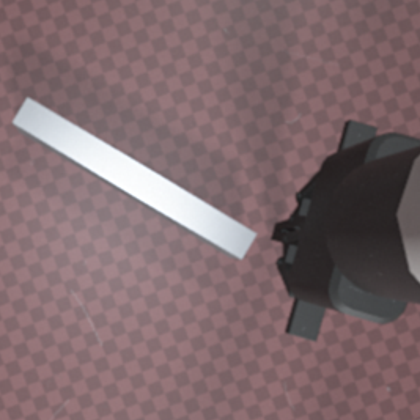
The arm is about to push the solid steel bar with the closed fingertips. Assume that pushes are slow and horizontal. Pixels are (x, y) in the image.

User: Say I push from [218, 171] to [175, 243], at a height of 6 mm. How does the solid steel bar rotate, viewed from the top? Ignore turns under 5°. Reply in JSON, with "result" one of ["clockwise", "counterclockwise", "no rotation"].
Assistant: {"result": "clockwise"}
